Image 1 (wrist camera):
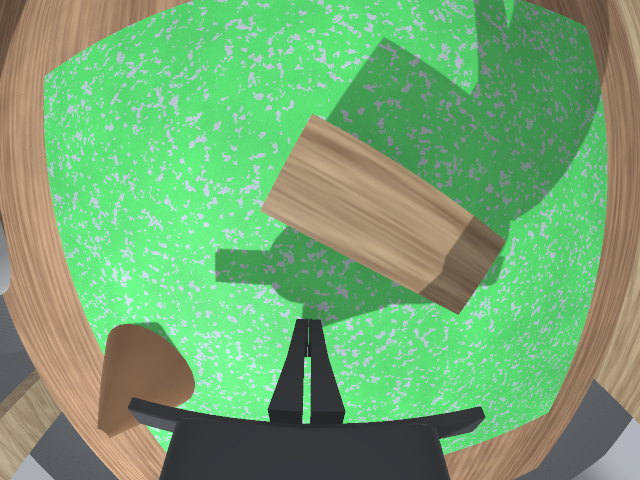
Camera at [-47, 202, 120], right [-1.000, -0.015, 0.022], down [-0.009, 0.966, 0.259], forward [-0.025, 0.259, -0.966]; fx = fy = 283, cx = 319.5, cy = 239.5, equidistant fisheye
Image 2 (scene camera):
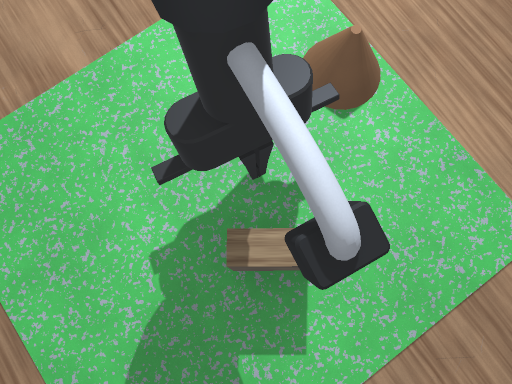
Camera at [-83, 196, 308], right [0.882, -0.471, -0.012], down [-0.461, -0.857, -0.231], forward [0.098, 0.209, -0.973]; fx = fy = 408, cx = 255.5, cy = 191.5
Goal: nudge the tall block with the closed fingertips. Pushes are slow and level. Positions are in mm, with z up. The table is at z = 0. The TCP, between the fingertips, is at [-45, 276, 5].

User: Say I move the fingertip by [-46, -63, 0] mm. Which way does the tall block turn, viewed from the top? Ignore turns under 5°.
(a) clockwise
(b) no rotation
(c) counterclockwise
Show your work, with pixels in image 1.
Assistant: The push goes from [308, 326] to [417, 194].
In image 1, it goes mostly up.
The center of mass is at [371, 205]. Projected to the push's height, it's at [358, 196].
The push's line passes right of the center of mass.
Pushing up, right of the center of mass, turns it counterclockwise.
Answer: c

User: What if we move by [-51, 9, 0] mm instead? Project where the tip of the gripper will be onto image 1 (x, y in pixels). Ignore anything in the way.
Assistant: [408, 338]

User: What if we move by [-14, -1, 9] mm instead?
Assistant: [338, 335]
